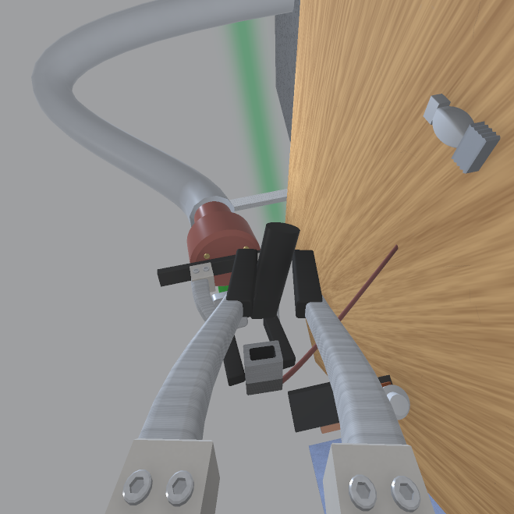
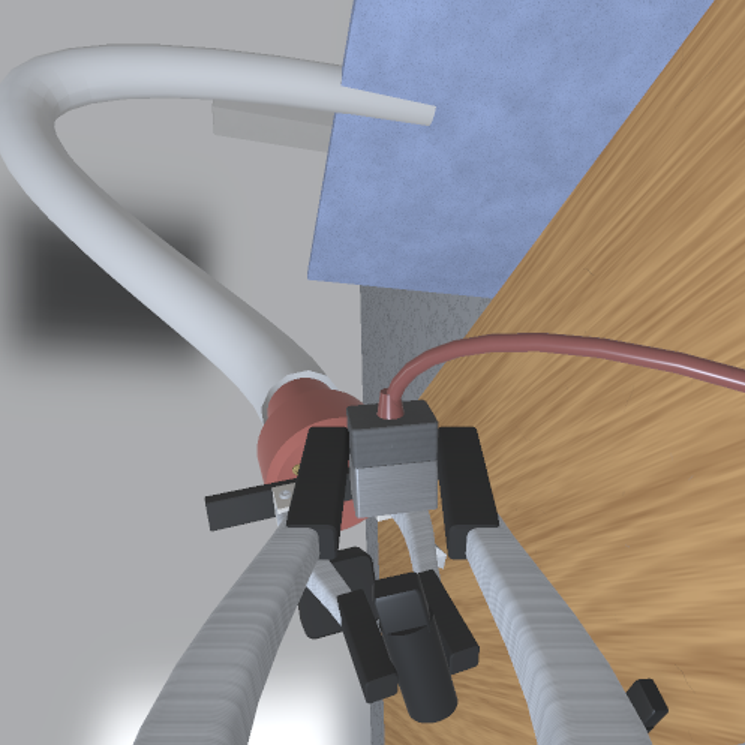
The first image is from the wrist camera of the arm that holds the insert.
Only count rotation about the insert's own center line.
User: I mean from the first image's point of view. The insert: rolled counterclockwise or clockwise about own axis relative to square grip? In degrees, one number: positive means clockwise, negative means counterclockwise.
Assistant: -18
